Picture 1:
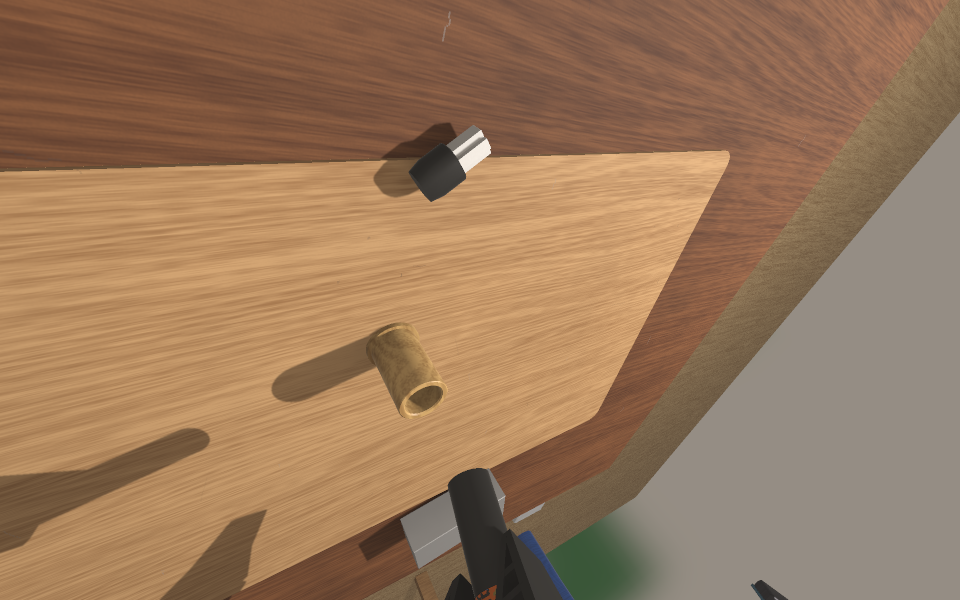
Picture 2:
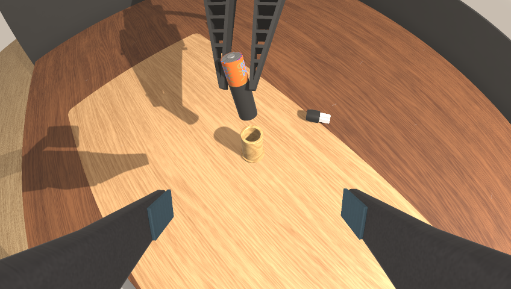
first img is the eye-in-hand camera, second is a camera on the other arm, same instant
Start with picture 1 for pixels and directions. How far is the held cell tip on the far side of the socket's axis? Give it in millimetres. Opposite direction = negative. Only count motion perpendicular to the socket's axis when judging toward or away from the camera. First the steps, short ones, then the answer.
Picture 1: leading end at (468, 478), socket at (424, 400)
Picture 2: leading end at (248, 114), socket at (251, 134)
Let g be the gap along the axis, d the offset away from picture 1's camera, and s the offset to the right in picture 1
s ≈ 0.5 mm
In picture 1 it looks 38.0 mm out along the axis: 0.84 g + 0.54 d = 38.0
In picture 2 it looks 19.5 mm out along the axis: 0.56 g - 0.71 d - 0.43 s = 19.5
Solving: g = 41.9 mm, d = 5.3 mm
So: 5.3

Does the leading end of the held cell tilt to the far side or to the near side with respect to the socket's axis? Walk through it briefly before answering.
If it were straight, the held cell would be seen about 69° from end-on
It's seen about 67° from end-on
Its tail end leans 69 - 67 = 2° to the near side, so its leading end points to the far side
So: far side

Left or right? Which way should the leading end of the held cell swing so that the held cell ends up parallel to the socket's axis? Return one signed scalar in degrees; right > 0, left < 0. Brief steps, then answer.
Leading end at (468, 478)
30 mm back along its center line: (490, 556)
If it were straight, that would be at (506, 547)
The difference has a component of 18.2 px left
At about 2.78 px/mm, that's 18.2 / 2.78 = 6.5 mm
Its tail end leans asin(6.5 / 30) = 13° that way, so its leading end points right
So: -13
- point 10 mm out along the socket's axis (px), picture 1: (432, 416)
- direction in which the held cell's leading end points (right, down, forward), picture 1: [-0.30, -0.64, 0.71]
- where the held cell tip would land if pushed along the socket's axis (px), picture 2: (249, 137)
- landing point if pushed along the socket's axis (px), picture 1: (427, 405)
